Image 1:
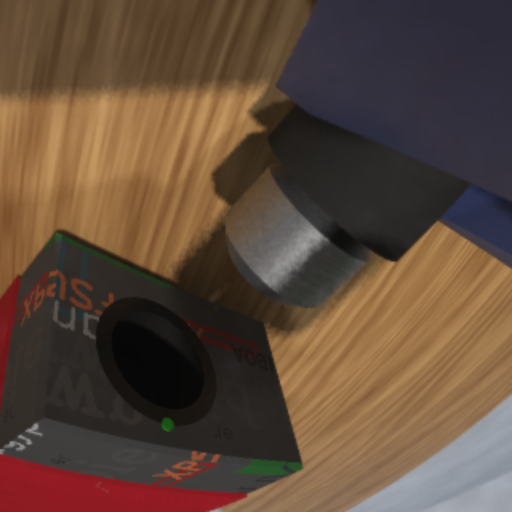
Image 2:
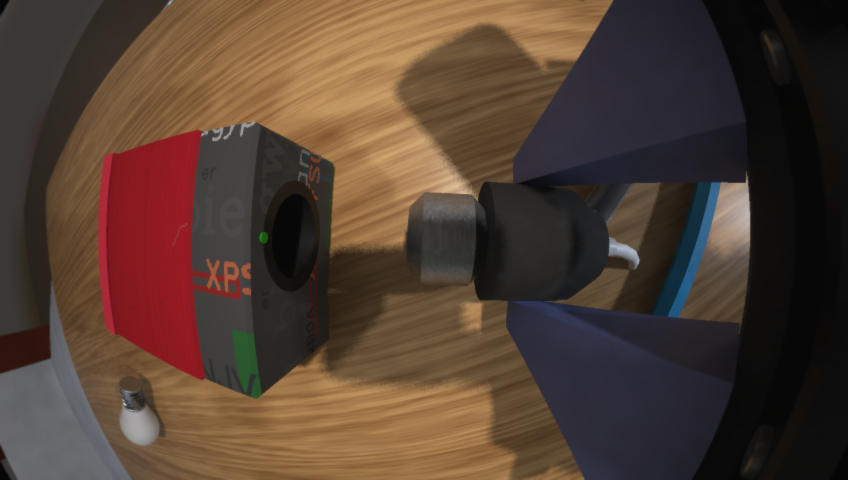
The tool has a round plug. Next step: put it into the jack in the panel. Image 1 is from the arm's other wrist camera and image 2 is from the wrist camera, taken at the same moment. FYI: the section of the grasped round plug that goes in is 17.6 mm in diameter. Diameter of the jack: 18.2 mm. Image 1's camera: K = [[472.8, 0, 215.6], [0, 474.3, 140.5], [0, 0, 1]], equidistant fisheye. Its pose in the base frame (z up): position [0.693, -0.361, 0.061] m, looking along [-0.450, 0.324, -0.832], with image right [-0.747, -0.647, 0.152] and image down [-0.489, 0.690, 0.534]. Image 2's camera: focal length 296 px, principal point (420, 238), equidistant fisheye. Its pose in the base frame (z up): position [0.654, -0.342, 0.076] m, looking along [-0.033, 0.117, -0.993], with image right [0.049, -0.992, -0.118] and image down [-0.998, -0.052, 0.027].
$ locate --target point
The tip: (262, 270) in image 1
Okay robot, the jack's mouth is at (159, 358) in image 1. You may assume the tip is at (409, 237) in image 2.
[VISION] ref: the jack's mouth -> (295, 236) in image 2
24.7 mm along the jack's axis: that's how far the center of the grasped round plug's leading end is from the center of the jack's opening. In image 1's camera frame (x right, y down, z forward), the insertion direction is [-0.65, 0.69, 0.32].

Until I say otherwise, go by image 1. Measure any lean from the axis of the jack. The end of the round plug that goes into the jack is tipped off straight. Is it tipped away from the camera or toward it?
toward
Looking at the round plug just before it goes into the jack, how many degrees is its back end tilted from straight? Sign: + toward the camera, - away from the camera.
-3°
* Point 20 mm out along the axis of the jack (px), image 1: (244, 291)
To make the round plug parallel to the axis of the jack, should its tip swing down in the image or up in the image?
Up
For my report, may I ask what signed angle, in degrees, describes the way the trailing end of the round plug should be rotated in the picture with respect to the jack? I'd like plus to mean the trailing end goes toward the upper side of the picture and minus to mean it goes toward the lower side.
-4°
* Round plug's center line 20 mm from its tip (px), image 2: (511, 242)
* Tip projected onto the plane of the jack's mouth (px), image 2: (295, 231)
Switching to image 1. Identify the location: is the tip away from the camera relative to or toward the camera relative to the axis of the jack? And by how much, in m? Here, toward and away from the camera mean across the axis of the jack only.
Toward, 0.0007 m
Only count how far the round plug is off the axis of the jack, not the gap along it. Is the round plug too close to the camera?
Yes.
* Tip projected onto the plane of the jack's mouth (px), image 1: (154, 356)
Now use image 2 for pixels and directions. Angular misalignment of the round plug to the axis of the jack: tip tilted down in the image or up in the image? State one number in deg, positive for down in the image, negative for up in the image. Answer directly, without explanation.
0
